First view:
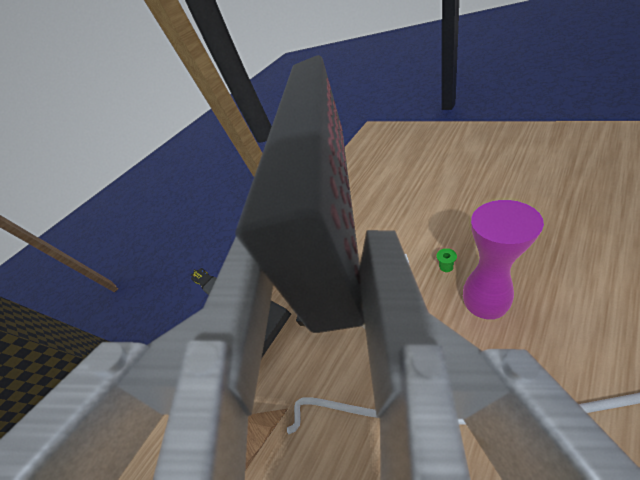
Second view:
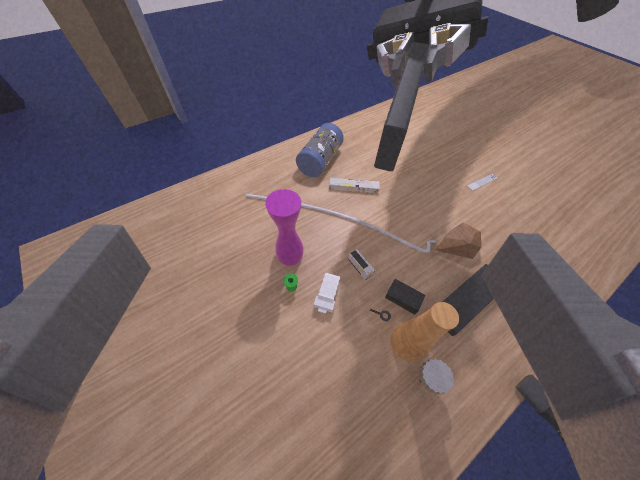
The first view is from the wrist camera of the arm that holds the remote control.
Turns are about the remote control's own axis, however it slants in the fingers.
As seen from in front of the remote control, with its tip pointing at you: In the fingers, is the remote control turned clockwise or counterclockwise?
Clockwise
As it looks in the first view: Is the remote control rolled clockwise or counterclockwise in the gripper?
Counterclockwise
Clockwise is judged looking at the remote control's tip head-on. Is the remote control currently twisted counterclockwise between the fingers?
No
